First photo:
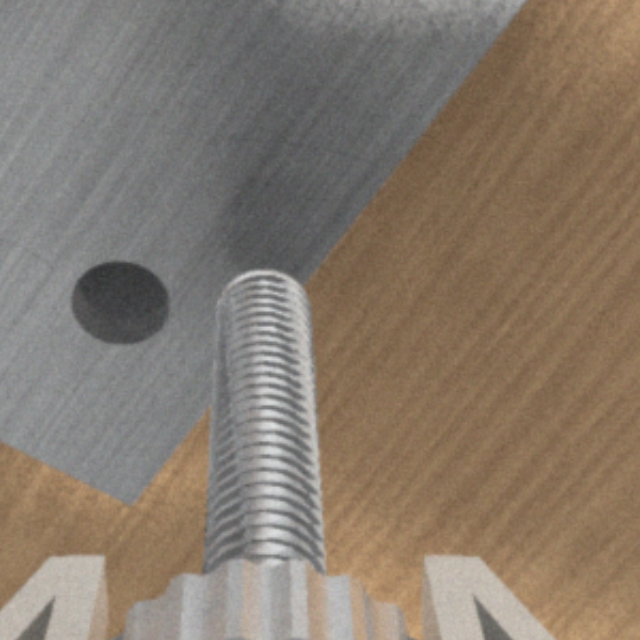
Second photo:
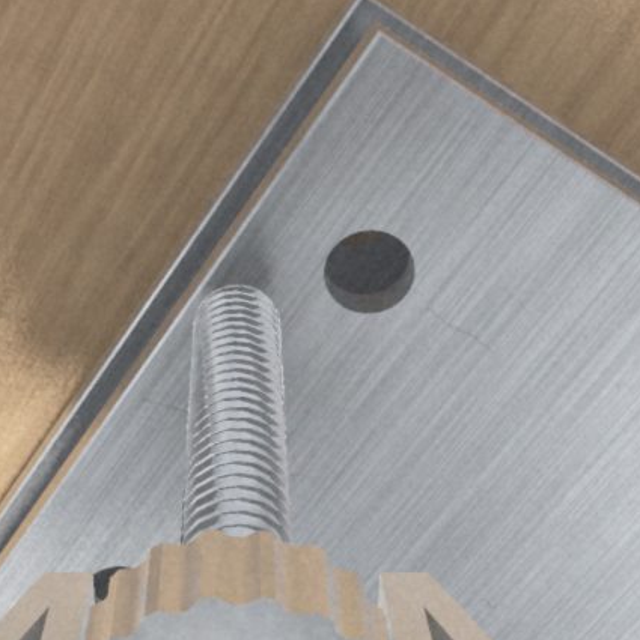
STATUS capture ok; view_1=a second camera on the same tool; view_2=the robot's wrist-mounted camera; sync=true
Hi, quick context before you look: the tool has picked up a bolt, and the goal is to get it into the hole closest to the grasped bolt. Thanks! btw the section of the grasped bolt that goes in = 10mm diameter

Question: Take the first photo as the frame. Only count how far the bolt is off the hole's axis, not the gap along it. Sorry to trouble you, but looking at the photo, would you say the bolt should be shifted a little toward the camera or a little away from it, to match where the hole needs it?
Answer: away
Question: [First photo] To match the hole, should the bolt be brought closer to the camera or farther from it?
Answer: Farther
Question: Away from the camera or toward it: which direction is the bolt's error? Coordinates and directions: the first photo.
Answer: Toward the camera.
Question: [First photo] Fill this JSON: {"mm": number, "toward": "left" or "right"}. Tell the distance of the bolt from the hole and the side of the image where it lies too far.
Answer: {"mm": 15.2, "toward": "right"}
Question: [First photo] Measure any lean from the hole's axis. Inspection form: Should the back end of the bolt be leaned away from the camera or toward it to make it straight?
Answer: The back end should be leaned 2.5° away from the camera.
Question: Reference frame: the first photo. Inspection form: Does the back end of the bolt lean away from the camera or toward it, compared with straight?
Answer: The back end leans 2.5° toward the camera.
